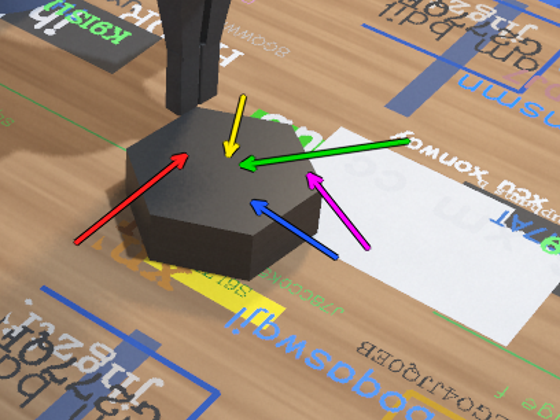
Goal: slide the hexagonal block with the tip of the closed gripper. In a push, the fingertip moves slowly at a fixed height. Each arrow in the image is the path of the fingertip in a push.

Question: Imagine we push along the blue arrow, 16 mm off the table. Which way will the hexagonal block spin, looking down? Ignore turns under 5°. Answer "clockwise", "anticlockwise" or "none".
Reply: none
